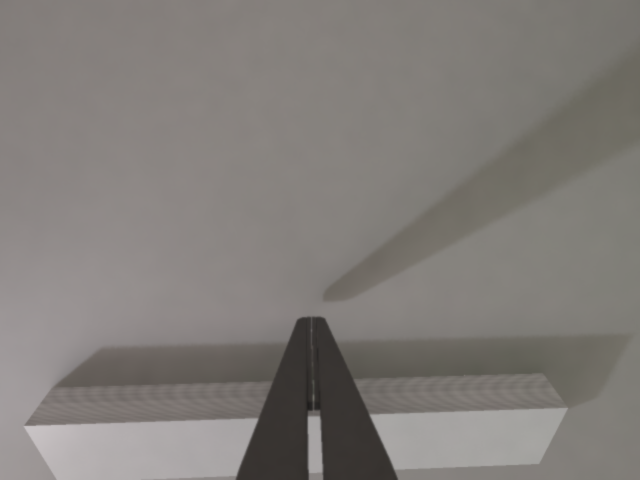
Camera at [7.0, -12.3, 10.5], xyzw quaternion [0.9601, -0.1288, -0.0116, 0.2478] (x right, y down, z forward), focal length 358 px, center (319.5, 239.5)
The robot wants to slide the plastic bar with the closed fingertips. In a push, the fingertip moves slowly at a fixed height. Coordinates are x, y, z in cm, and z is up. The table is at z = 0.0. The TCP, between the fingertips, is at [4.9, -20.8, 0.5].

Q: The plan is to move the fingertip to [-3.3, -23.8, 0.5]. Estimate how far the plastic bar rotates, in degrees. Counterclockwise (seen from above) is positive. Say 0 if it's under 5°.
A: 8
